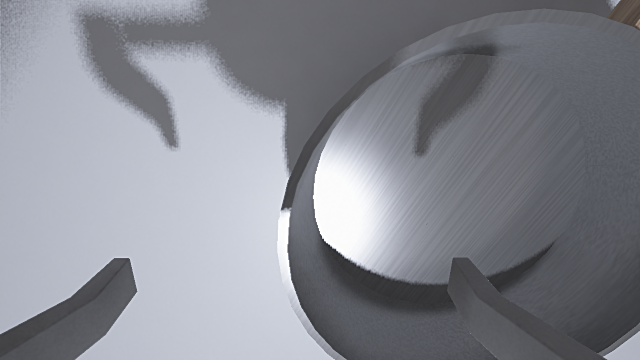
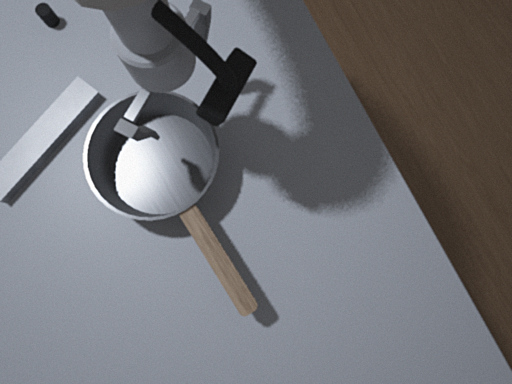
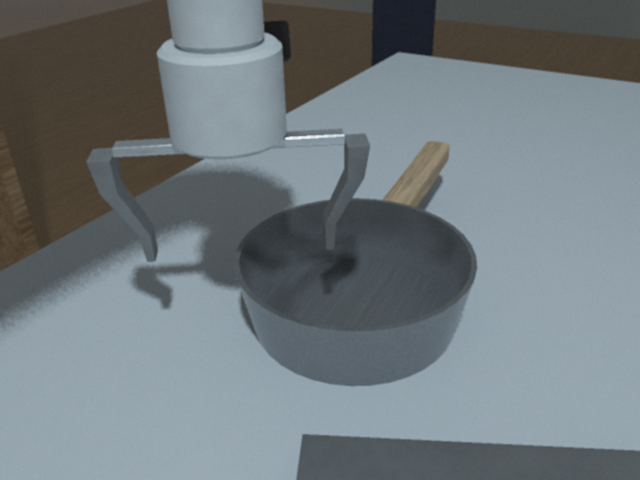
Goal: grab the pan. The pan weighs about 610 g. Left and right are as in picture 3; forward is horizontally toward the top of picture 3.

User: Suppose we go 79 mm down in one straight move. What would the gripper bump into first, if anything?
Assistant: The pan
